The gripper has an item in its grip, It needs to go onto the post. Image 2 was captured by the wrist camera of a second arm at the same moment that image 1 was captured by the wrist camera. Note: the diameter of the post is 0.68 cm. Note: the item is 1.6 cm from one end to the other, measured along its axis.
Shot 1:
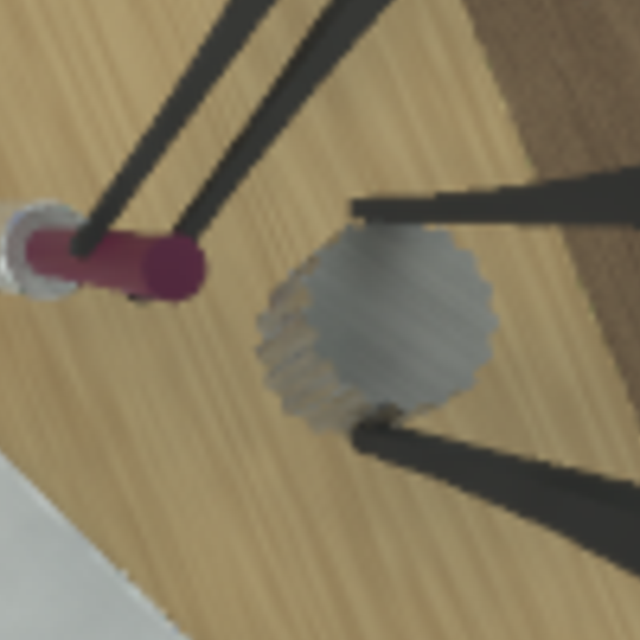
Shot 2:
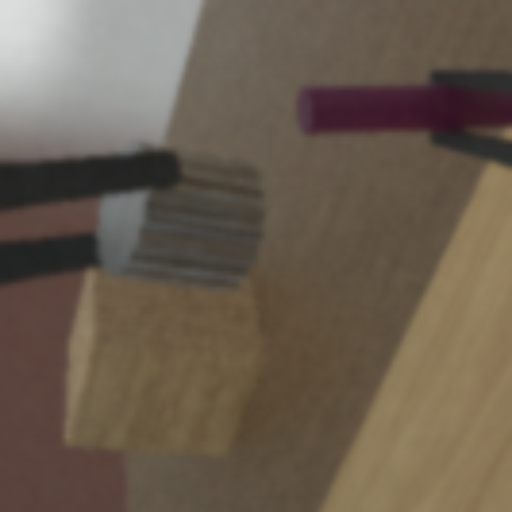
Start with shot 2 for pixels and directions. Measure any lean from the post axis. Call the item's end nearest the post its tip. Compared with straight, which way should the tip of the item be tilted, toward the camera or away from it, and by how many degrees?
Toward the camera, 12°

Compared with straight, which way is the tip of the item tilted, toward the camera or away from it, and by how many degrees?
Away from the camera, 12°

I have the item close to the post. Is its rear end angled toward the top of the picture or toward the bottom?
Top

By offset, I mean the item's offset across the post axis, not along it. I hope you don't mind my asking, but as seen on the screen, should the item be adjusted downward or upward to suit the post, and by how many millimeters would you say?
Upward, 15 mm

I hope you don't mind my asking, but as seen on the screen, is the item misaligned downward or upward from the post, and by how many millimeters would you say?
Downward, 15 mm

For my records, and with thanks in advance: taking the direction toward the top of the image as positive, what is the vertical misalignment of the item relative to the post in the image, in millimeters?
-15 mm
